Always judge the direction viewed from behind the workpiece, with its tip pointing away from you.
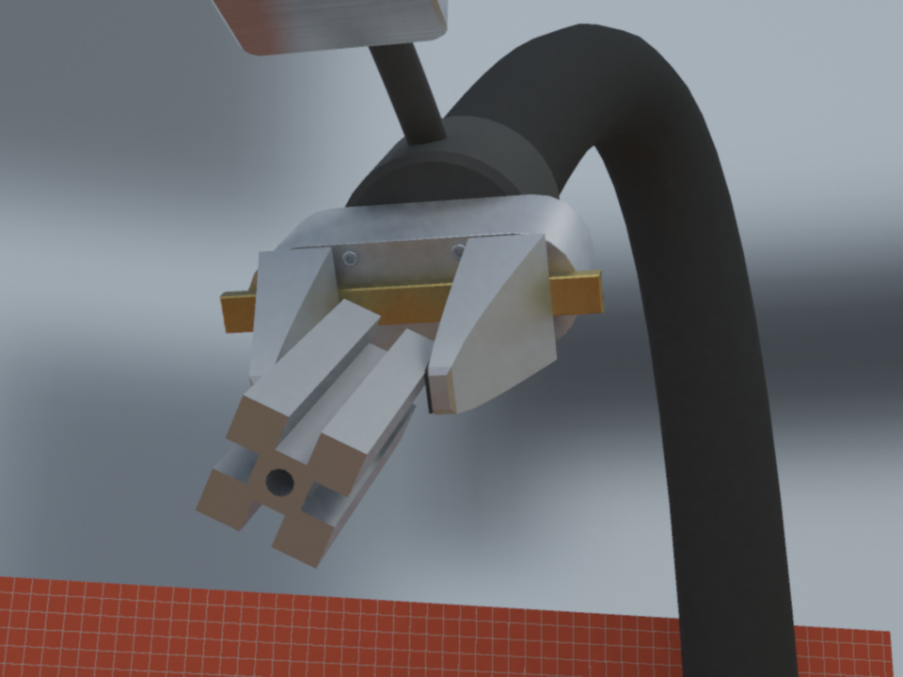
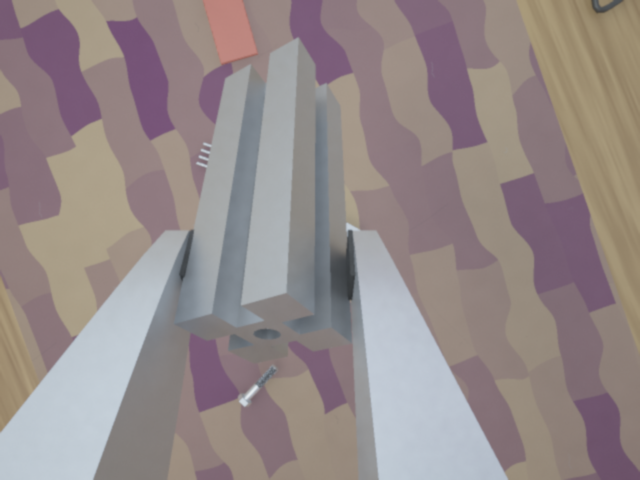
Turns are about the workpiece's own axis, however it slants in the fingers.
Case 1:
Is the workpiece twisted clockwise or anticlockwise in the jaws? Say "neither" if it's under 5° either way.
anticlockwise
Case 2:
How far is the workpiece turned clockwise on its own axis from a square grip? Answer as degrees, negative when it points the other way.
-29
